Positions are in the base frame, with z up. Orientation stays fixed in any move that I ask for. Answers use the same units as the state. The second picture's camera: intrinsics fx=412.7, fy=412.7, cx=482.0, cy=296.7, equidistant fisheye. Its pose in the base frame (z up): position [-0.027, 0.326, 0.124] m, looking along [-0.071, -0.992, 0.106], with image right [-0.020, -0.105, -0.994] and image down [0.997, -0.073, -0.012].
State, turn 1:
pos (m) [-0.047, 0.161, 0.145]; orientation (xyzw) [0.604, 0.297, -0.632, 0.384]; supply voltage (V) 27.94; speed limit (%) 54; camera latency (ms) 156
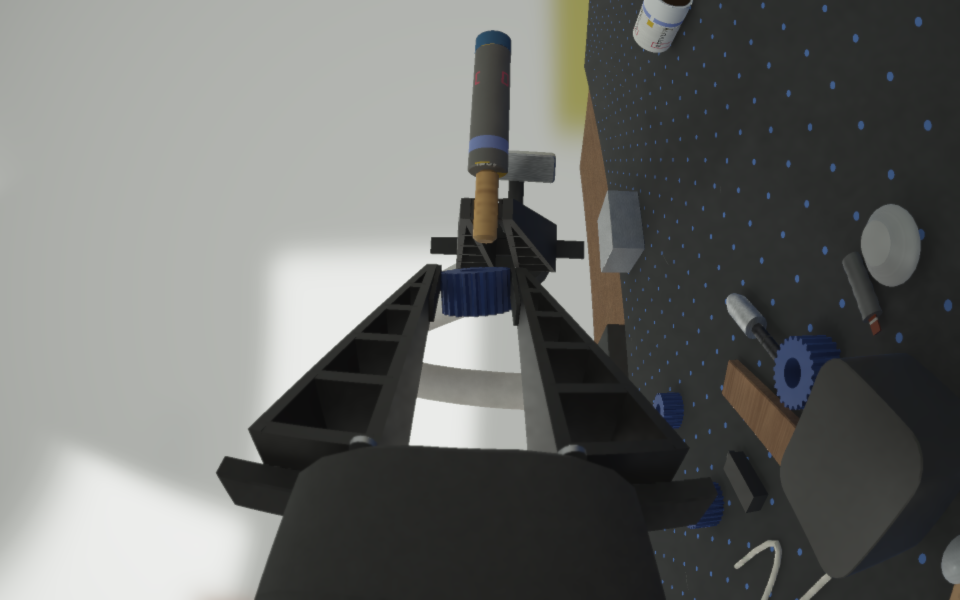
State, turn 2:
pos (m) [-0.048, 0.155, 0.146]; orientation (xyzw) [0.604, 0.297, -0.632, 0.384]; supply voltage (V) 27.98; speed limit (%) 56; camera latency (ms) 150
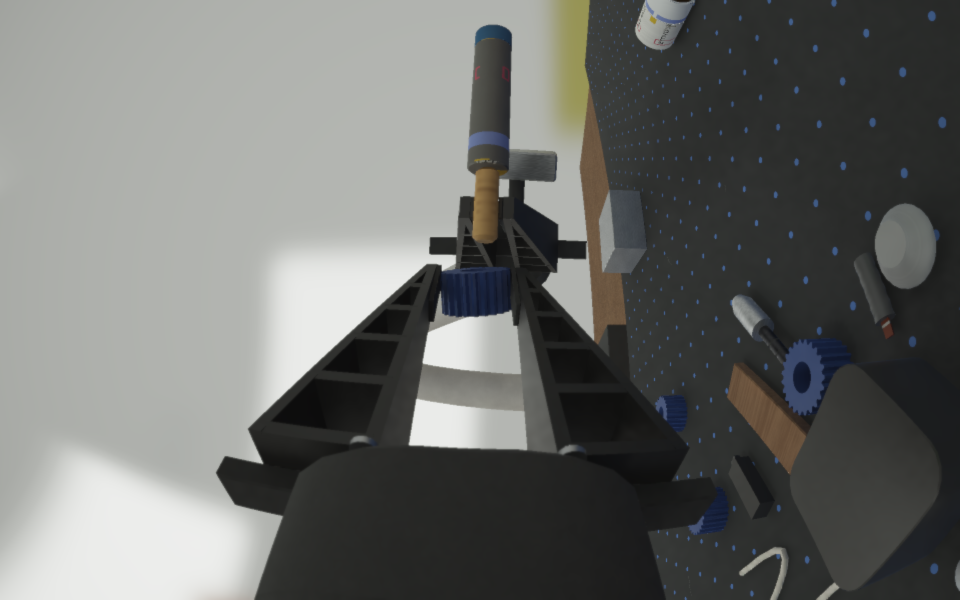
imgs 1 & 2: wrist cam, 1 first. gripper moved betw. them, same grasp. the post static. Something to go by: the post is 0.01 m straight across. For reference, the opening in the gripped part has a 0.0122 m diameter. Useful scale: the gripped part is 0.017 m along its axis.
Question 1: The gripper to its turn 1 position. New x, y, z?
[-0.047, 0.161, 0.145]

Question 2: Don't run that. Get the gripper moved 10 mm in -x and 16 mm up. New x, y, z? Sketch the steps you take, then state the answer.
Now at [-0.048, 0.155, 0.146]
Move by [-0.010, 0.000, 0.016]
x: -0.048 - 0.010 = -0.058
y: 0.155 + 0.000 = 0.155
z: 0.146 + 0.016 = 0.162
Answer: [-0.058, 0.155, 0.162]
